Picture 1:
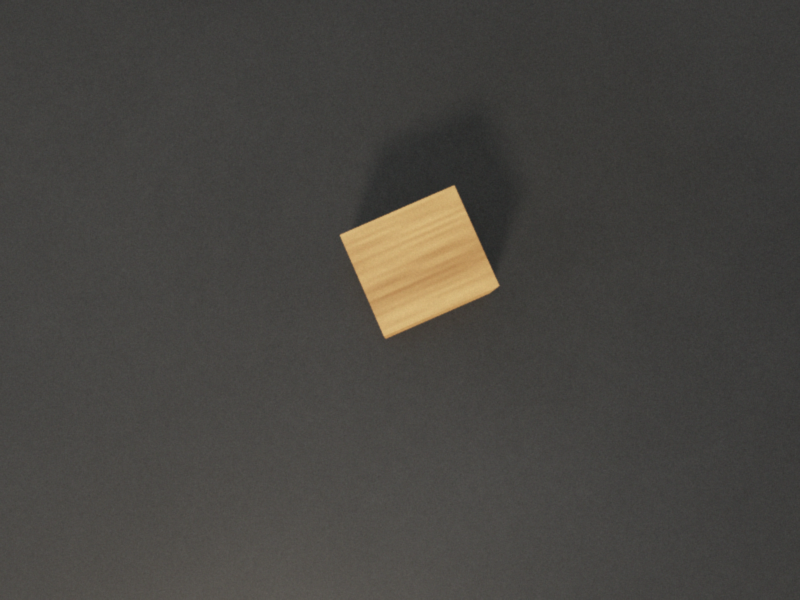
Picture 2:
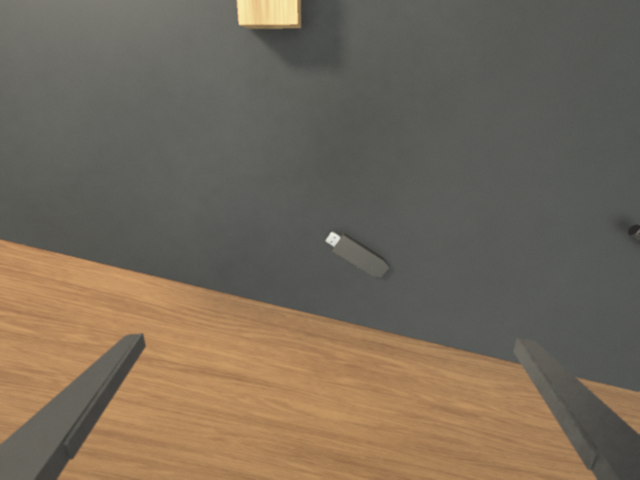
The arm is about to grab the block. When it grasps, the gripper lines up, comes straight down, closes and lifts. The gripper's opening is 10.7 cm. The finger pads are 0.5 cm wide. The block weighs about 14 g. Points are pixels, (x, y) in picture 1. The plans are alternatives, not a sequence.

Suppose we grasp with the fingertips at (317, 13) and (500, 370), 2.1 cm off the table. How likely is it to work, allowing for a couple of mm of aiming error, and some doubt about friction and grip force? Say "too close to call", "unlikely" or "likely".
likely

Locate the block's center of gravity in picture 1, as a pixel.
(418, 265)

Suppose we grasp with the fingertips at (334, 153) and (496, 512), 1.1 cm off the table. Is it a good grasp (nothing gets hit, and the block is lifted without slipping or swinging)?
Yes

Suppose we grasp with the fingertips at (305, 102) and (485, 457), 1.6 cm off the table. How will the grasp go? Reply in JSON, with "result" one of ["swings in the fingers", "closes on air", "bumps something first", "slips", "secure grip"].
{"result": "secure grip"}

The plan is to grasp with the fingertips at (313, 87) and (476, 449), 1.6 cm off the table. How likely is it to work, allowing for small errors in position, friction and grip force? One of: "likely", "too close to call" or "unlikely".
likely

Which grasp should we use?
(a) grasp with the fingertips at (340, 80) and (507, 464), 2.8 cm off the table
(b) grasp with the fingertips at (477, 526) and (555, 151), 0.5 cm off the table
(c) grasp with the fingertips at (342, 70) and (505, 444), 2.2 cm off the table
(c)

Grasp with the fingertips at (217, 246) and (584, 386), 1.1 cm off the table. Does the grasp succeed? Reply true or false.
false

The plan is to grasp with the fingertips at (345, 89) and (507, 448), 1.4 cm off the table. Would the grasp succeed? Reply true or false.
true
